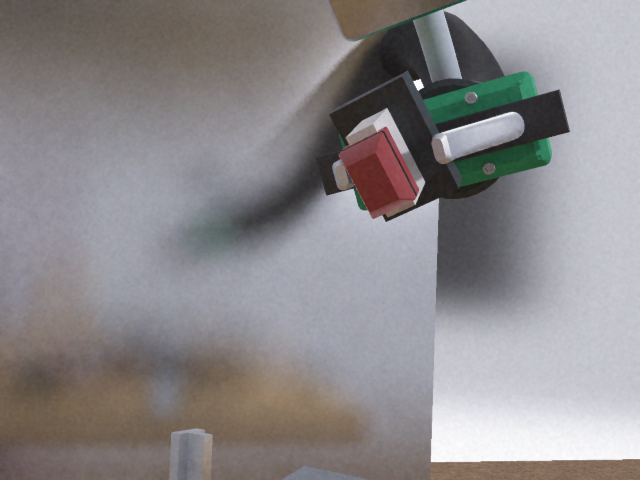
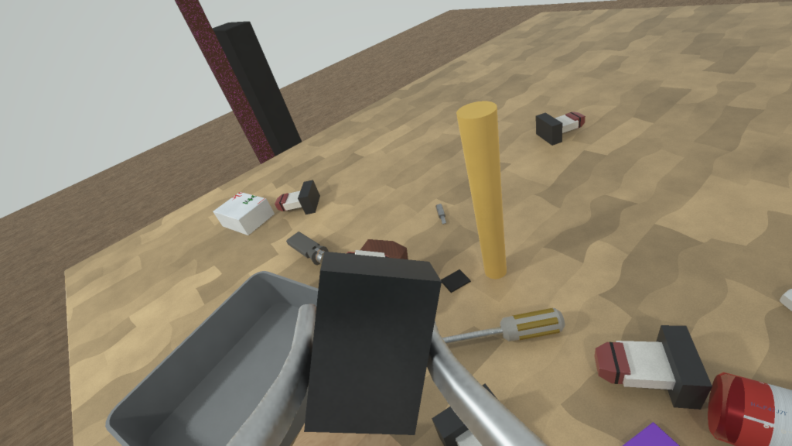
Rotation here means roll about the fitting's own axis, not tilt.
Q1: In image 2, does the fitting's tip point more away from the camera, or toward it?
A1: Away
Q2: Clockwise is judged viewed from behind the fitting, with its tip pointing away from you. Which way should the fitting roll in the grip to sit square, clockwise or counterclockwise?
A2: Counterclockwise
